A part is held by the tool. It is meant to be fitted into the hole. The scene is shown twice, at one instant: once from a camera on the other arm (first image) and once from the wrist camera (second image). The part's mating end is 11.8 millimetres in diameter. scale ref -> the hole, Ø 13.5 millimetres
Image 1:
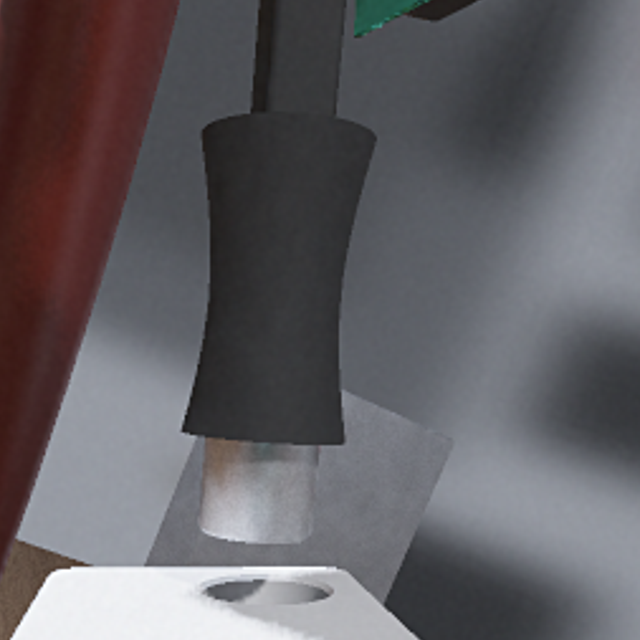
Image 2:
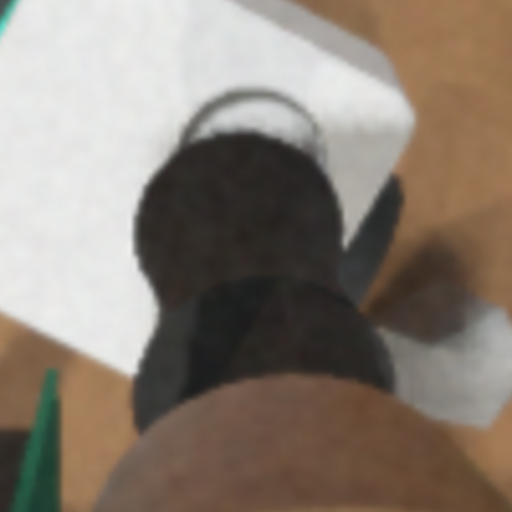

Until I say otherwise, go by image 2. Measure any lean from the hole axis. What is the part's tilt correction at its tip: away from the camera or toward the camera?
The tip needs 3° away from the camera.

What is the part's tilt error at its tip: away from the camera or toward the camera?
The tip is off by 3° toward the camera.

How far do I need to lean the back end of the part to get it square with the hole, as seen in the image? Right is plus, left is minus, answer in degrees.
-3°

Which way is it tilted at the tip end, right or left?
left
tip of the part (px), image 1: (254, 532)
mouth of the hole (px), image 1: (265, 588)
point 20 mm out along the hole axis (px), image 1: (268, 400)
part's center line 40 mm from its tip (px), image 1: (288, 125)
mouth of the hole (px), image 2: (251, 164)
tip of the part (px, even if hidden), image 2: (231, 189)
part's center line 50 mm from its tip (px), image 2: (278, 488)
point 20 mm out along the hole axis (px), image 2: (256, 236)
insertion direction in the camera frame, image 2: [0.01, -0.30, 0.95]
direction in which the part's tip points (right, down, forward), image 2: [-0.04, -0.35, 0.94]
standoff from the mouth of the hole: 6 mm
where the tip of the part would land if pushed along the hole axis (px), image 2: (231, 169)
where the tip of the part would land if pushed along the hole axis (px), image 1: (253, 591)

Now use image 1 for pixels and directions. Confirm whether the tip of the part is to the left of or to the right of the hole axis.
left

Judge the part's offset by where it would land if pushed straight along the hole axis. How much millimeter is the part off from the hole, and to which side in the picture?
1 mm to the left
